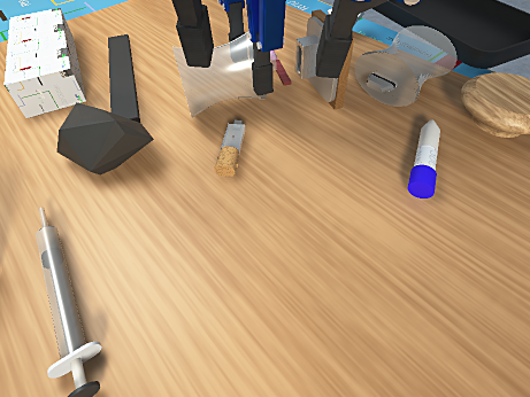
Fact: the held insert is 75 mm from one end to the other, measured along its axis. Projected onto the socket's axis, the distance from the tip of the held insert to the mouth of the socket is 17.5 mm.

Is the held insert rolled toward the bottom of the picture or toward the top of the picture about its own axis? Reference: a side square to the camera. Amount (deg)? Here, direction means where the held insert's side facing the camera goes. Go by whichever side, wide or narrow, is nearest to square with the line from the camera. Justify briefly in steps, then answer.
Across its leading end, its midline runs from [275, 53] to [275, 69]
Square to the camera, that would run from [273, 52] to [277, 70]
So it's rolled about 32° toward the bottom of the picture
=> 32° down
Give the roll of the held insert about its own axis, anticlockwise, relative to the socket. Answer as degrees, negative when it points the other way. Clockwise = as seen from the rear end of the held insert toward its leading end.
3
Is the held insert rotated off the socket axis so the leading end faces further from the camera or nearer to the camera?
nearer
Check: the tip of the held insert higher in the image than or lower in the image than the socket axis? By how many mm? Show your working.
Leading end at [275, 61], socket at [298, 59]
Gap along the axis ≈ 17.5 mm
Pushed straight in, it lands at [295, 56]
Its miss has a component of 3.4 px toward the top of the picture
Scale that way ≈ 1.27 px/mm
Offset = 3.4 / 1.27 = 2.7 mm
=> 2.7 mm higher
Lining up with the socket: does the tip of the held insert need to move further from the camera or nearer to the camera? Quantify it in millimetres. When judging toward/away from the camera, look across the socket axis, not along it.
Hard to tell from this view: probably between 13.0 mm nearer and 3.0 mm nearer. A closer look or another angle would help.
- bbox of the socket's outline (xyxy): [296, 46, 301, 72]
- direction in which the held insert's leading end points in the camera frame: [0.95, -0.26, 0.19]
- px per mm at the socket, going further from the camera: 0.5
